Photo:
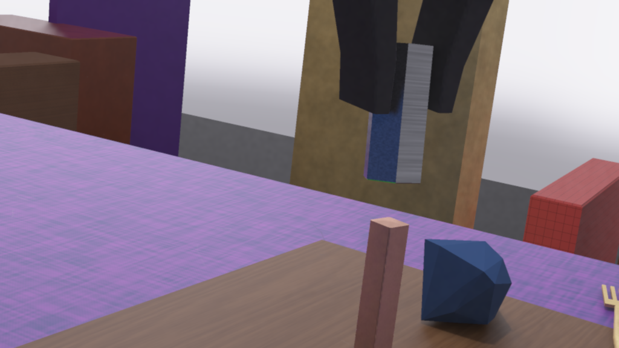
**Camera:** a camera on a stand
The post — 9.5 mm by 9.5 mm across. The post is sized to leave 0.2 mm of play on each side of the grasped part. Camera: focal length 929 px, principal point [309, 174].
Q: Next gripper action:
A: Swing the grasped part's rear end 2.5° to the right and 7.5° nearer to the camera, pivoting on its lower end. Twist it 9.8° anticlockwise, as seen from its rear end. Move the grasped part 1 mm to the right and 4 mm further from the camera. Then push it straight on.
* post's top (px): [389, 222]
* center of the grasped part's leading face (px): [391, 180]
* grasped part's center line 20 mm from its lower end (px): [397, 118]
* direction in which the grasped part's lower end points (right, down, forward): [-0.08, 0.99, 0.10]
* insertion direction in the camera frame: [-0.11, 0.97, 0.23]
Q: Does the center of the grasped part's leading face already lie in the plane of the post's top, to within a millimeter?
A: no
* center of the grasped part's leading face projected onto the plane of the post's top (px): [385, 224]
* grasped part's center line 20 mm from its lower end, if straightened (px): [399, 119]
